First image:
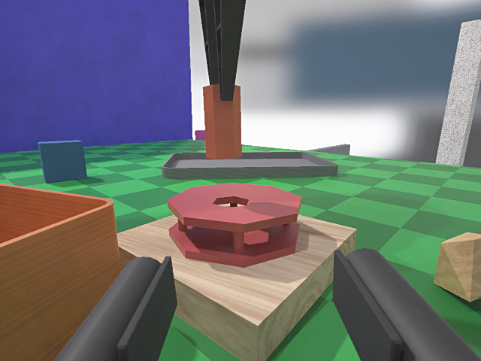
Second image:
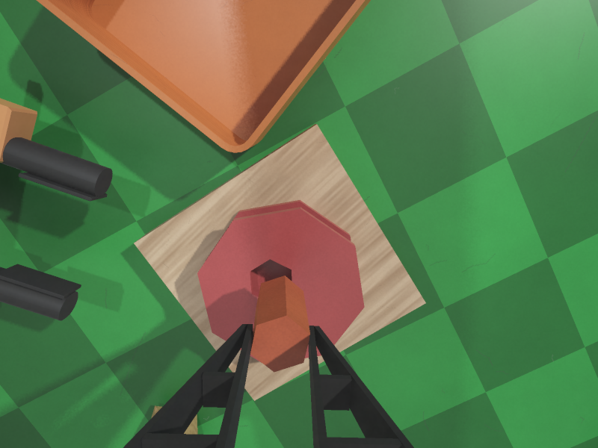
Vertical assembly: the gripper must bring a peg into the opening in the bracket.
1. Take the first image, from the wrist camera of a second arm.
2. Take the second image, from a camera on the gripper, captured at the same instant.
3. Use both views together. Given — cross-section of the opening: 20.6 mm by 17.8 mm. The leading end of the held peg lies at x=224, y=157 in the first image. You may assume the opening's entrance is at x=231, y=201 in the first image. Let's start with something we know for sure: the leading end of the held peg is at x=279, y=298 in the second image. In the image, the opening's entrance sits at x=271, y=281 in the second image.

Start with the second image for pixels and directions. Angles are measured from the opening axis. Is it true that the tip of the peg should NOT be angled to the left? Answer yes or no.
yes
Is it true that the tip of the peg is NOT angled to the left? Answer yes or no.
no
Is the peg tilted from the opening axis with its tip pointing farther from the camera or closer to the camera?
farther
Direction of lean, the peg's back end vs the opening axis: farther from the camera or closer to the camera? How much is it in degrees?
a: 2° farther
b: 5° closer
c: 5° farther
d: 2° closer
d
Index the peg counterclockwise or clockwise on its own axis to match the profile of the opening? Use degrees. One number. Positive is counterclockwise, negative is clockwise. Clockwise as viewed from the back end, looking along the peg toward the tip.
+15
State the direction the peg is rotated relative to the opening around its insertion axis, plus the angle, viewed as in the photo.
clockwise, 15°
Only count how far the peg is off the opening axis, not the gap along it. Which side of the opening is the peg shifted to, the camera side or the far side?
The camera side, 2.9 mm.
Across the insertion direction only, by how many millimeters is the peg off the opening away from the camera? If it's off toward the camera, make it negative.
-2.9 mm
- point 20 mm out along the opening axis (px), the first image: x=231, y=164
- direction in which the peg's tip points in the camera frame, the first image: [0.03, 0.97, 0.22]
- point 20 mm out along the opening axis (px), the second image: x=268, y=301
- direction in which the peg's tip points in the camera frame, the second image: [-0.05, -0.21, 0.98]
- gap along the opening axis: 0.0232 m
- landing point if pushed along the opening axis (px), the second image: x=281, y=276
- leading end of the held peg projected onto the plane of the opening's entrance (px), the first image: x=224, y=199
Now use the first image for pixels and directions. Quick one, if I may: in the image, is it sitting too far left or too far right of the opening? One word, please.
left
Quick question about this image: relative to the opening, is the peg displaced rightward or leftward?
It's displaced leftward.
